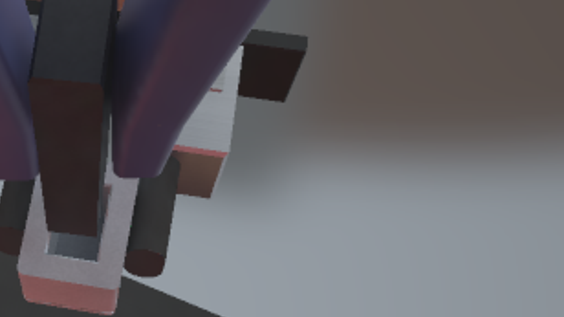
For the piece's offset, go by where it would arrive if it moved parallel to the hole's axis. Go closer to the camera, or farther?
Farther.

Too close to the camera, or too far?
Too close.

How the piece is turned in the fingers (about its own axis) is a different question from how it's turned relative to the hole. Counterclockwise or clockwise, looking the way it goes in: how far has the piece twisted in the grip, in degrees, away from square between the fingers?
clockwise, 8 degrees

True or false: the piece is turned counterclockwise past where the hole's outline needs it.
True

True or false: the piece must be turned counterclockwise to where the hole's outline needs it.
False

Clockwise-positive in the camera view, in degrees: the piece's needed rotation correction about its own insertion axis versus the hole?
3°
